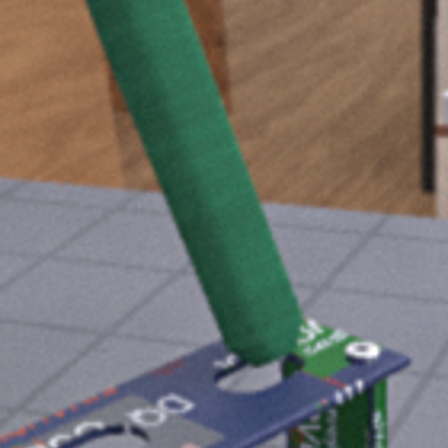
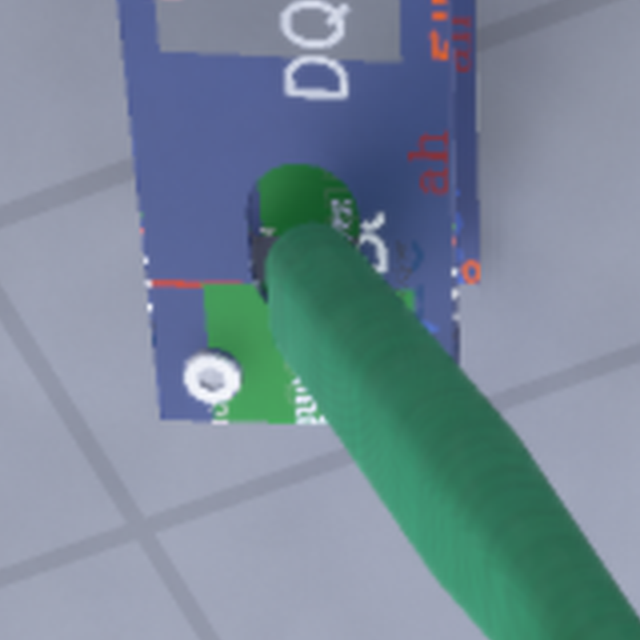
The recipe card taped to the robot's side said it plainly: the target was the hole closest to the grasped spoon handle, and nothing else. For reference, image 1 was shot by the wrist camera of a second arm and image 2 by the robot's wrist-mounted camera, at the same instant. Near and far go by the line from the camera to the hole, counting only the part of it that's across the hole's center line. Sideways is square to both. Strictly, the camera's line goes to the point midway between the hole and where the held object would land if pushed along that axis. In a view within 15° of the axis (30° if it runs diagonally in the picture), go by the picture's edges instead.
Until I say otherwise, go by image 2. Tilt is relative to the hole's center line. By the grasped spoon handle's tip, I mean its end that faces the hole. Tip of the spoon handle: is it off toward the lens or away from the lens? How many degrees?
Away from the lens, 11°

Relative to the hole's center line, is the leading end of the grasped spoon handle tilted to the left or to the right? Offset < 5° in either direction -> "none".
Left

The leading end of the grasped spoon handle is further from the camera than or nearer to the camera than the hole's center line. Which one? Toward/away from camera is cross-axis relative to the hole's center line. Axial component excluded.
Further

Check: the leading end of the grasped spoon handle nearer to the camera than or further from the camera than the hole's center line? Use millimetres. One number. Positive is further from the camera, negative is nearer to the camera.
3
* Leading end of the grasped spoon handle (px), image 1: (275, 356)
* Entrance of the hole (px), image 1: (259, 370)
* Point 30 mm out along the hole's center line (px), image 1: (242, 174)
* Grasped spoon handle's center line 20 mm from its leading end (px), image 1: (225, 231)
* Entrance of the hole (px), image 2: (304, 244)
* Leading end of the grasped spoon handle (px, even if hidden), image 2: (304, 282)
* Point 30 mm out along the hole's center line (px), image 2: (259, 389)
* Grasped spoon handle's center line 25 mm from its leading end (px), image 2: (378, 379)
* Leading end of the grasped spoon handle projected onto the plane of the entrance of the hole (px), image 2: (305, 277)
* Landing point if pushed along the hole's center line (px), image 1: (275, 363)
